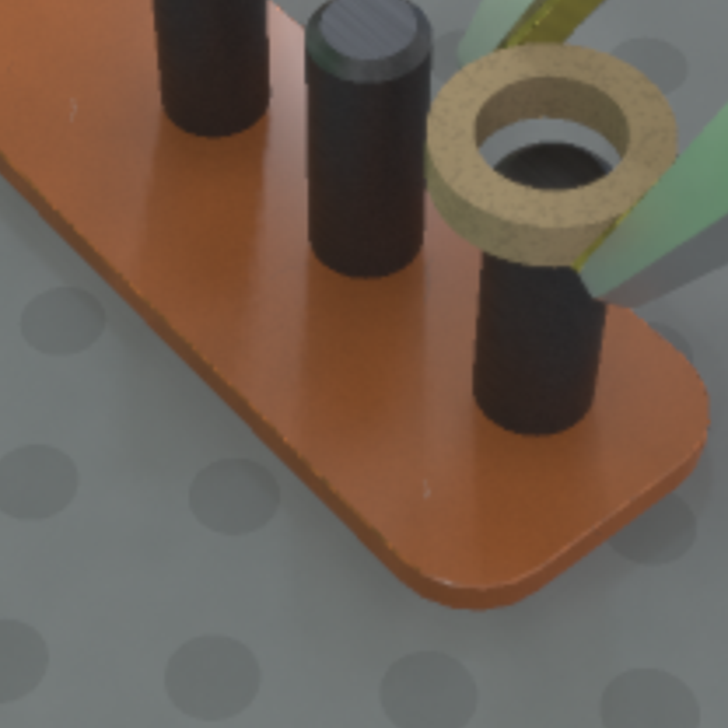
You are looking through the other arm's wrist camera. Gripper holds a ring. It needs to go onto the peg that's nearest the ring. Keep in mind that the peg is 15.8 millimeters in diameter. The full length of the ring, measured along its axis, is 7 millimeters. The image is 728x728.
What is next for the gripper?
Move the ring 1.0 mm right and 2.0 mm away from the camera. Then slide it straight on.

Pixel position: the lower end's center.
(548, 173)

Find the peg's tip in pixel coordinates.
(555, 181)

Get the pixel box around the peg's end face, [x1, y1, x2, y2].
[504, 143, 607, 220]

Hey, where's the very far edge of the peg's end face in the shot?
(559, 143)

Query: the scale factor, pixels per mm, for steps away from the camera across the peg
6.6

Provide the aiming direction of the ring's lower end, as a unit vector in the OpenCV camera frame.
[0.07, 0.62, 0.78]

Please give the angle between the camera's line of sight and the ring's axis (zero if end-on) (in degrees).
41°

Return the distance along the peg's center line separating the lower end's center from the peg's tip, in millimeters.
3.5 mm

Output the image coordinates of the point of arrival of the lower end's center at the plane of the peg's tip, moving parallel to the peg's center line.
(545, 193)

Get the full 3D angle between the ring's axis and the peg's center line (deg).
1°
